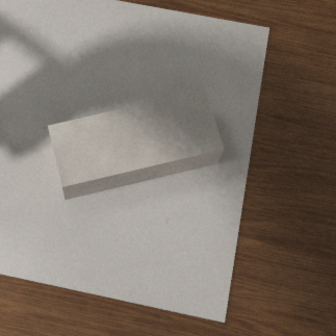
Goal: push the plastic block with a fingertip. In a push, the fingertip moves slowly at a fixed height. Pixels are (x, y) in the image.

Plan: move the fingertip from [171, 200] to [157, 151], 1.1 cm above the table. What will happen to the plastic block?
It slides, and turns counterclockwise by about 25° (seen from above).
